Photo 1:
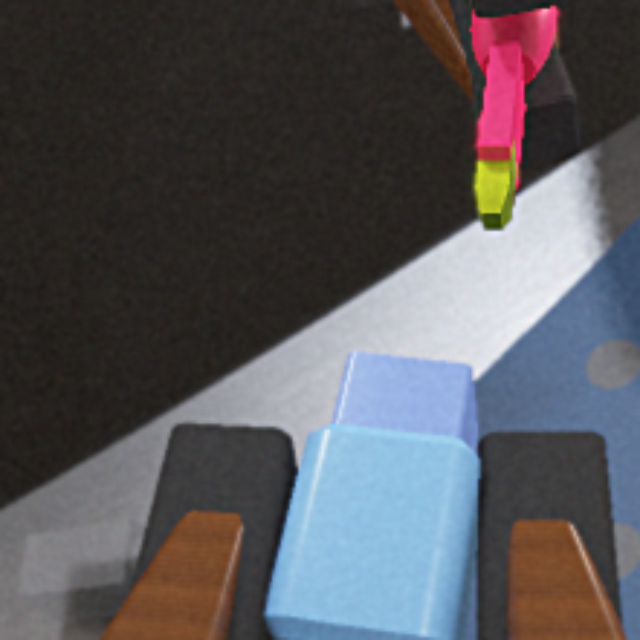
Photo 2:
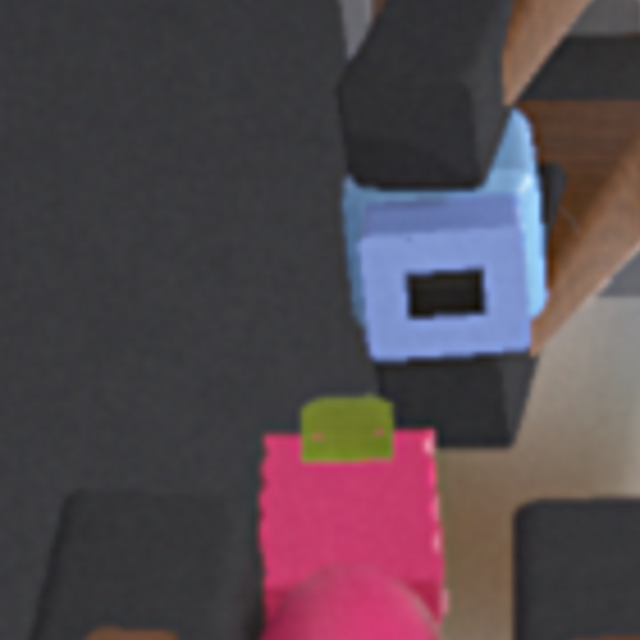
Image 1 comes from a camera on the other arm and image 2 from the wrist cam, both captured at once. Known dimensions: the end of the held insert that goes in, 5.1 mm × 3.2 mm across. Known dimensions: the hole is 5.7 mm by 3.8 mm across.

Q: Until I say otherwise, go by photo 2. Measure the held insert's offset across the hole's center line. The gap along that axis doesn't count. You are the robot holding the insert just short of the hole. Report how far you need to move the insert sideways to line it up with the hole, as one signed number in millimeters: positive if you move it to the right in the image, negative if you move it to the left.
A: +6.1 mm
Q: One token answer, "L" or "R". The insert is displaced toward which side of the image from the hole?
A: L
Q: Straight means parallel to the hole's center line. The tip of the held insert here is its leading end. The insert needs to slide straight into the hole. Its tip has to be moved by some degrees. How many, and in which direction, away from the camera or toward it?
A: 2 degrees, away from the camera.
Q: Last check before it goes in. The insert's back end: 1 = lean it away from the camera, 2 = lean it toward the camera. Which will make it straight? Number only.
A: 2
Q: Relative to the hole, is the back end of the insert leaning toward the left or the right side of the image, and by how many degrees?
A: Toward the right side, 3 degrees
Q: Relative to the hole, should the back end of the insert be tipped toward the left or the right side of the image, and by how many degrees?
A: Toward the left side, 3 degrees
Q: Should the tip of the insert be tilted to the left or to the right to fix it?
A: The tip should be tilted to the right.
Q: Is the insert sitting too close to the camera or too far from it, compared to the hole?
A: Too close
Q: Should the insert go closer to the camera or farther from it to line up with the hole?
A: Farther
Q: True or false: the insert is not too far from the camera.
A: True
